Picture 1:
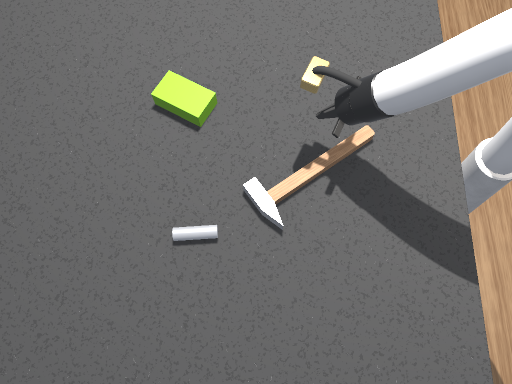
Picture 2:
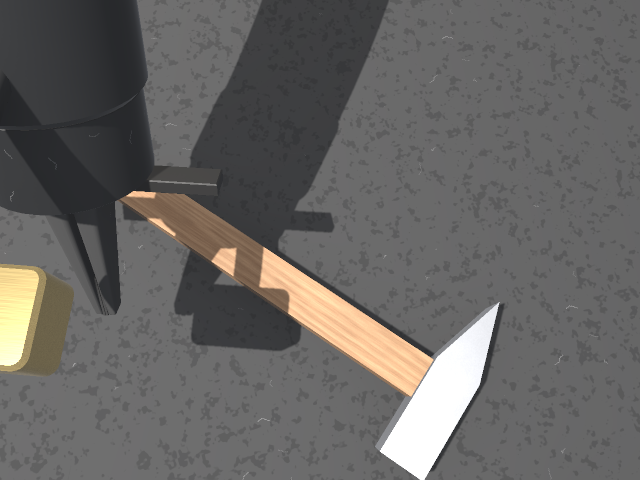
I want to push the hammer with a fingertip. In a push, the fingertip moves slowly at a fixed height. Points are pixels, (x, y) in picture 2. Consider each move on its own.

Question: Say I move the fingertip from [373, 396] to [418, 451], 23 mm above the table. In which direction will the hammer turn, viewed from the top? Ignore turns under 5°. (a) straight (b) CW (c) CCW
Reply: c

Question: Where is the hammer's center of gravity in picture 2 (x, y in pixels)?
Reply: [411, 379]

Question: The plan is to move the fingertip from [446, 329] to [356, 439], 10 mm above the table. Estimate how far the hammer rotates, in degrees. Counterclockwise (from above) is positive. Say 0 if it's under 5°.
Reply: 37

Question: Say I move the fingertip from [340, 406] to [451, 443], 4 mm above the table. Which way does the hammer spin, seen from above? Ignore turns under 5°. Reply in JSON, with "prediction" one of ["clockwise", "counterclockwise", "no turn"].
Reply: {"prediction": "counterclockwise"}

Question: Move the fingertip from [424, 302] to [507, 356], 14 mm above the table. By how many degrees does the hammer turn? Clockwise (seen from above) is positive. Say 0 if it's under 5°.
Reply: 25

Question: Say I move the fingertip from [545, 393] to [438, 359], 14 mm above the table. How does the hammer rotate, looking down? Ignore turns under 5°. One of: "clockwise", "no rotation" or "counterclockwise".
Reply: counterclockwise

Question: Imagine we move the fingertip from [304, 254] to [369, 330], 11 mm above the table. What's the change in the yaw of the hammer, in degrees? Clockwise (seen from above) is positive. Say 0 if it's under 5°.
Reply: -9
